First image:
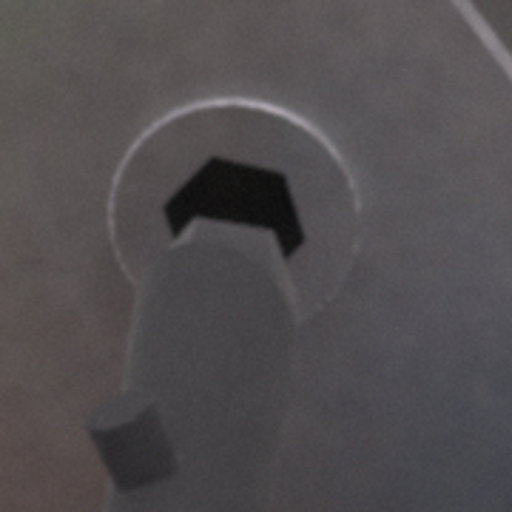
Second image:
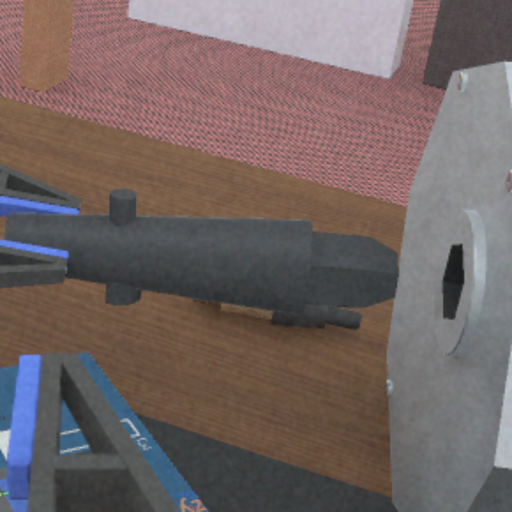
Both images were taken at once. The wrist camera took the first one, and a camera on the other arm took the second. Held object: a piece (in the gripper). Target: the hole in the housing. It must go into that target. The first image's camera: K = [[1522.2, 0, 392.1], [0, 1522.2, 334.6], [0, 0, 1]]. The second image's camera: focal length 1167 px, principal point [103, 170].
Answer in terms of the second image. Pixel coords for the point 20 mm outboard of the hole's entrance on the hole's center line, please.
[368, 270]
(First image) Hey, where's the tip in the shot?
[227, 262]
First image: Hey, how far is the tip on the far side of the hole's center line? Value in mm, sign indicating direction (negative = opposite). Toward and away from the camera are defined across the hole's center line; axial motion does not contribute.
0.5
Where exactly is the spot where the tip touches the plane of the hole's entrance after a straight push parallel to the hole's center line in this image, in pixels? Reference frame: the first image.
[235, 227]
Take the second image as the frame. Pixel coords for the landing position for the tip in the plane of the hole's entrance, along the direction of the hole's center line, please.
[452, 283]
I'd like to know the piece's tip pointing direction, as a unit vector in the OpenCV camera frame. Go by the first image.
[-0.03, -0.44, 0.90]
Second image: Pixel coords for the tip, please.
[393, 275]
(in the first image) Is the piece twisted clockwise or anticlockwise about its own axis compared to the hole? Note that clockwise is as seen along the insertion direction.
anticlockwise
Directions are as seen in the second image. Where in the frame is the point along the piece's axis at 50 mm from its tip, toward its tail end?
[184, 256]
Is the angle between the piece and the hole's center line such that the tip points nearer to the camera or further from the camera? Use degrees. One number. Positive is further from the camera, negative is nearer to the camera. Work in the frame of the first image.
-2
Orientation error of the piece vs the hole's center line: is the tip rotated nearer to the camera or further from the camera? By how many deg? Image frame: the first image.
nearer, 2°
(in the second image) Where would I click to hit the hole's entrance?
[452, 281]
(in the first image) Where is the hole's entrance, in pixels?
[234, 223]
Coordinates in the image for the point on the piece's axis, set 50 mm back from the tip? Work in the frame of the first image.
[196, 457]
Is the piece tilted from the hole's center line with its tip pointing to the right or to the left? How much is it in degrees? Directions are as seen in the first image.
left, 2°
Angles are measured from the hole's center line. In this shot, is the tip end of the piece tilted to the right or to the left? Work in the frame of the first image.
It's tilted to the left.
